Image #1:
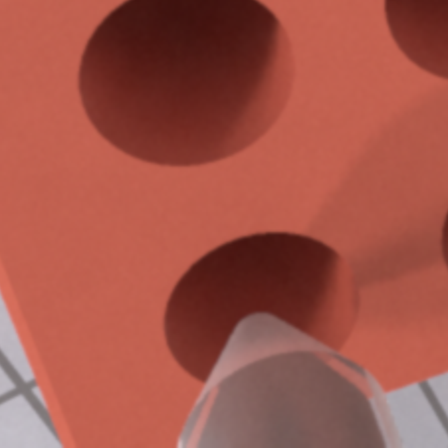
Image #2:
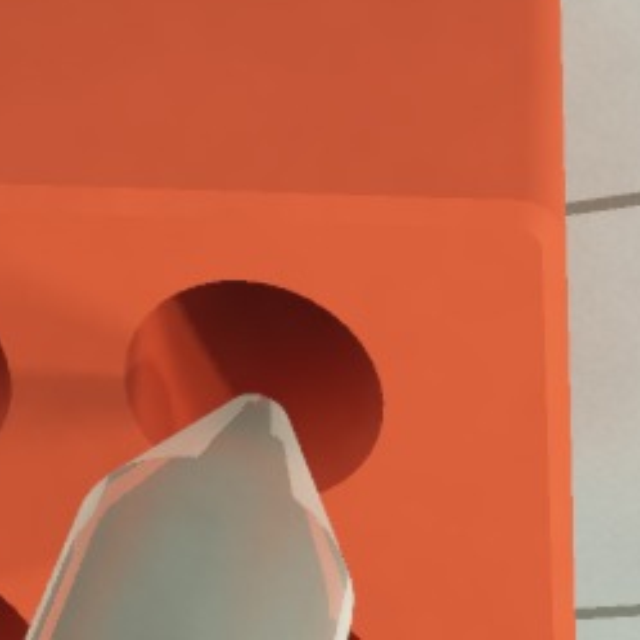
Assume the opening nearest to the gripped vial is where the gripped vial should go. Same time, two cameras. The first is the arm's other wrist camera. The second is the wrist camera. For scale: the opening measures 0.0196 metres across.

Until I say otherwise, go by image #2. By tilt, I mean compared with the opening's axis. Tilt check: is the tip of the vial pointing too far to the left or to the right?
right
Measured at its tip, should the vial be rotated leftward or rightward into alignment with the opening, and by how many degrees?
Leftward, 3°
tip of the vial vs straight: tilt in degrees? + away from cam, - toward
-3°
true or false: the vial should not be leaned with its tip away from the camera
false
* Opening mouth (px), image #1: (263, 313)
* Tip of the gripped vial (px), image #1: (257, 333)
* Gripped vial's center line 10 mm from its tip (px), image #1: (273, 394)
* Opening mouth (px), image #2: (251, 392)
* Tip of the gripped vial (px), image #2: (257, 420)
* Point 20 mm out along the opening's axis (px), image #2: (211, 561)
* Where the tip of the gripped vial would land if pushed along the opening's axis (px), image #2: (263, 396)
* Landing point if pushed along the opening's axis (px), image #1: (254, 314)
